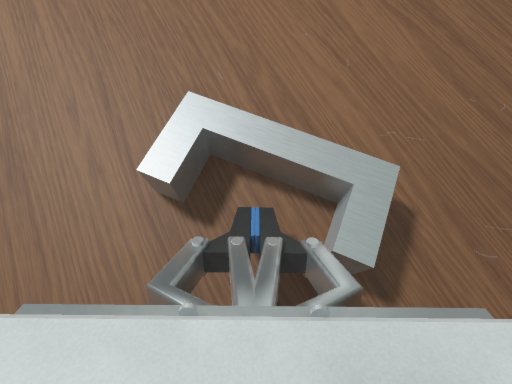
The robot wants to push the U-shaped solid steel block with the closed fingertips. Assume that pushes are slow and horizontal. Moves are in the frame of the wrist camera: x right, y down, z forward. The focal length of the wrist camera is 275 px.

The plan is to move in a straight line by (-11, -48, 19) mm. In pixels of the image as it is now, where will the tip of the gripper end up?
(235, 128)

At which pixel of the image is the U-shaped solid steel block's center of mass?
(272, 168)

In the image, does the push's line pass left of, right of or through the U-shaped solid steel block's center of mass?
Left of it

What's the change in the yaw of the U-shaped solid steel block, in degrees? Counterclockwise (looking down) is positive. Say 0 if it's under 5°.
-13
